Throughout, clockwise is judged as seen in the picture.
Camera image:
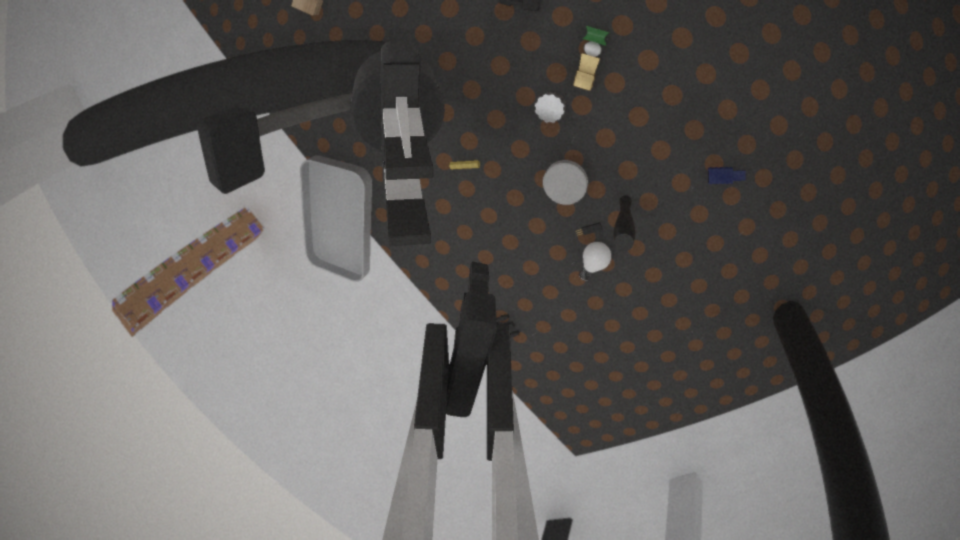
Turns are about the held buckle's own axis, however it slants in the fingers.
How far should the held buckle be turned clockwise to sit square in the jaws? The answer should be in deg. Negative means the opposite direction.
-11
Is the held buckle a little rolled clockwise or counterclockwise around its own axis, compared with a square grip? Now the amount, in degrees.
11° clockwise
